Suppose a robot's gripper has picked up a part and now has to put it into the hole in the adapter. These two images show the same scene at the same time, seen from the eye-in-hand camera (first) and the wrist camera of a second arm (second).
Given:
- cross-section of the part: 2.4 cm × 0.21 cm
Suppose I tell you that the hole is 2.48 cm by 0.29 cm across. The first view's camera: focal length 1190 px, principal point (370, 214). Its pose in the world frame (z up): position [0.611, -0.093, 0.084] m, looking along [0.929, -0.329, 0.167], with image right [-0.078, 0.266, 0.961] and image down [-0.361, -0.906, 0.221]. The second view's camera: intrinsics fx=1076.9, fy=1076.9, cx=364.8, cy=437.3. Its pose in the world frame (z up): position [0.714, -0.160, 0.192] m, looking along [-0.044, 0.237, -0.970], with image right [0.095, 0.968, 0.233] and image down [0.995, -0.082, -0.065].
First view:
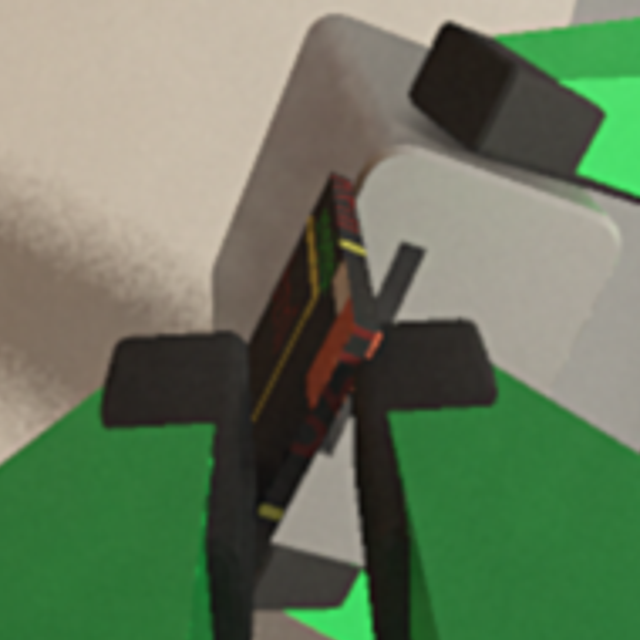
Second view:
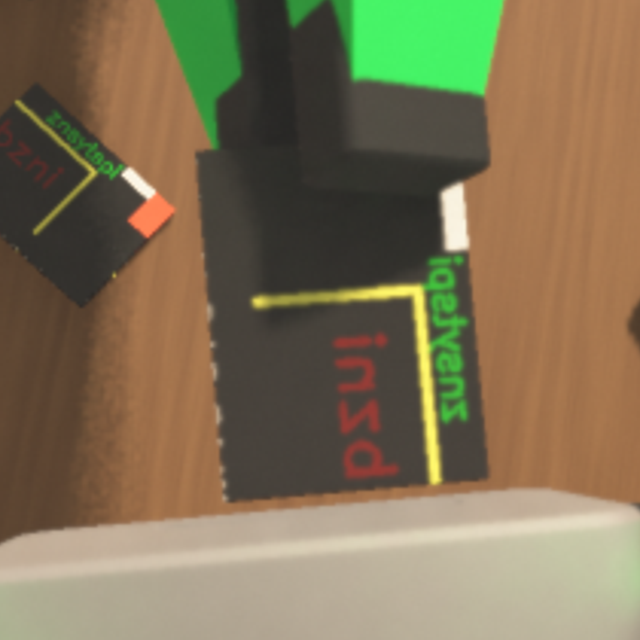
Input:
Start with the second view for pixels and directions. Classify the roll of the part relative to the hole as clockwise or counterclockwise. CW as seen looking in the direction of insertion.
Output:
clockwise
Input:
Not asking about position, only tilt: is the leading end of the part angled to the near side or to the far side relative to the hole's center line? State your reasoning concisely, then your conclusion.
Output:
If it were straight, the part would be seen about 86° from end-on
It's seen about 90° from end-on
Its rear end leans 90 - 86 = 4° to the far side, so its leading end points to the near side
So: near side
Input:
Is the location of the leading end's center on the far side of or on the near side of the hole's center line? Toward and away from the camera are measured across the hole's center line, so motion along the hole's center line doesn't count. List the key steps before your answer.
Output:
The second view: leading end at (357, 491), hole at (311, 513)
The first view: leading end at (287, 283), hole at (365, 352)
Let g be the gap along the axis, d the offset away from the second view's camera, and s the offset to the right in the second view
s ≈ 4.0 mm
In the second view it looks 1.7 mm out along the axis: 1.0 g + 0.08 d = 1.7
In the first view it looks -5.3 mm across the axis (right is positive): -0.75 d + 0.66 s = -5.3
Solving: g = 0.9 mm, d = 10.6 mm
So: far side
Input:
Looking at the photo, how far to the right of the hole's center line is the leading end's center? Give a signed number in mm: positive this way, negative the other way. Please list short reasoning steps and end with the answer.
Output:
Leading end at (357, 491), hole at (311, 513)
Gap along the axis ≈ 0.8 mm
Pushed straight in, it lands at (357, 500)
Its miss has a component of 47.1 px right
Scale that way ≈ 11.68 px/mm
Offset = 47.1 / 11.68 = 4.0 mm
So: 4.0
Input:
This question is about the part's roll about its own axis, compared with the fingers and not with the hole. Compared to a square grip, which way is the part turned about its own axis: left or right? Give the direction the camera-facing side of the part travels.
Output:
left
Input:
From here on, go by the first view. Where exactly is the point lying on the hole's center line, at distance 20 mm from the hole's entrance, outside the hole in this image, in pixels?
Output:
(397, 467)
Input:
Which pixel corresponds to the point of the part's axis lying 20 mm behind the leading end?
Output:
(291, 386)
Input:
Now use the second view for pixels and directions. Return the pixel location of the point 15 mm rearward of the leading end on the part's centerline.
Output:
(342, 327)
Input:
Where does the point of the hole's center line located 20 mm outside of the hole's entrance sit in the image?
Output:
(291, 266)
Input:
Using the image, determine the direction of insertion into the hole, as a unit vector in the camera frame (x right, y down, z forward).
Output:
[0.08, 1.00, 0.02]
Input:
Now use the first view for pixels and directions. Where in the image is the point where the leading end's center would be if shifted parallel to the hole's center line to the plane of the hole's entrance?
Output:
(287, 280)
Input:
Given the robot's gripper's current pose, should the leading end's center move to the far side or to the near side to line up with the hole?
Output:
far side
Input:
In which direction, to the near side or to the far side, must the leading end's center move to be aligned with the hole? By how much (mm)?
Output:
9.7 mm to the far side
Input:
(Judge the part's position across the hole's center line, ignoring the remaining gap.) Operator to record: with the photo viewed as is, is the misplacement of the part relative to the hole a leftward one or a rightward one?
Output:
Leftward
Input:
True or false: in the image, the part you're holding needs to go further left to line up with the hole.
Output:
False
